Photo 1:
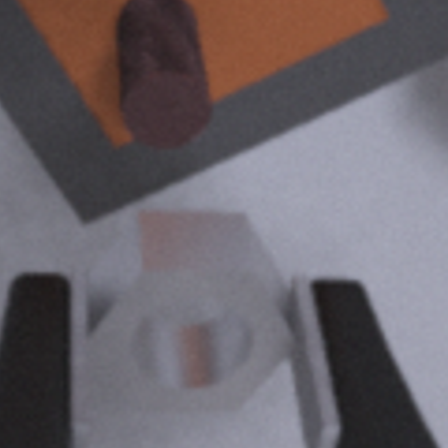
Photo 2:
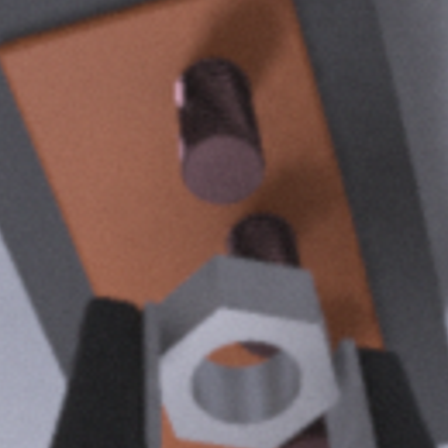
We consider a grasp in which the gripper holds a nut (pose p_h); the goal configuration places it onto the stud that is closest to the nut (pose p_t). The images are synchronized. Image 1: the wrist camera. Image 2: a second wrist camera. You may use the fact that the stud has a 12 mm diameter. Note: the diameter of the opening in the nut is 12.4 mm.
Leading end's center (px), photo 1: (185, 282)
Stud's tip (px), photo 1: (166, 113)
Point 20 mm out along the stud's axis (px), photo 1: (177, 203)
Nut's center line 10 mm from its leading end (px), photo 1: (191, 343)
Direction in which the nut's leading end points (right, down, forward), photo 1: [0.05, -0.53, 0.85]
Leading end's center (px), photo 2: (240, 326)
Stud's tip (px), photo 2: (223, 171)
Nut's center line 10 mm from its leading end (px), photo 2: (246, 382)
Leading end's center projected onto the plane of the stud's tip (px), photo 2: (223, 171)
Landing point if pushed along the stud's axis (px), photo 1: (166, 113)
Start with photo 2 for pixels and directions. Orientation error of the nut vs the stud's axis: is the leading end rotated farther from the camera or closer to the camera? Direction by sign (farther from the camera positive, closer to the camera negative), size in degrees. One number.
0
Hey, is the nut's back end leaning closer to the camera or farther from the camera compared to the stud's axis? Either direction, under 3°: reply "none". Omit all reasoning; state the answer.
none
